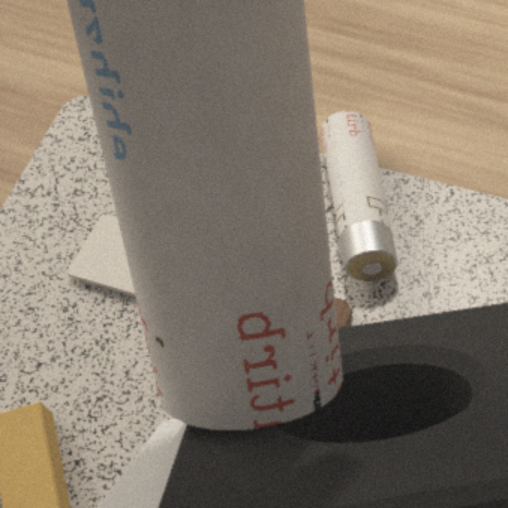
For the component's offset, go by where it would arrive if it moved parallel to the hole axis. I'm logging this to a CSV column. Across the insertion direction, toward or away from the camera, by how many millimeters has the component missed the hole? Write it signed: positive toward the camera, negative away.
-4.9

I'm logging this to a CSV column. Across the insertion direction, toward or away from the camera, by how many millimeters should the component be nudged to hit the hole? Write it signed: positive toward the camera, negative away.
4.9

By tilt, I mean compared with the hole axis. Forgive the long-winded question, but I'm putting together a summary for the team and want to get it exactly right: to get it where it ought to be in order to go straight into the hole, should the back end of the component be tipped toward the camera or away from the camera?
Away

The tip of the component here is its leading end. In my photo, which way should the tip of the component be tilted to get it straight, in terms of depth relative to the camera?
Toward the camera

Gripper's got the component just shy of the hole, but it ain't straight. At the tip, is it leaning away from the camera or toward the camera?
Away

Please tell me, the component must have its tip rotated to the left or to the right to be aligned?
To the right.

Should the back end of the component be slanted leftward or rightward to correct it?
It should be slanted leftward.

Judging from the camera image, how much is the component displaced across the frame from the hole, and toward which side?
14.1 mm toward the left
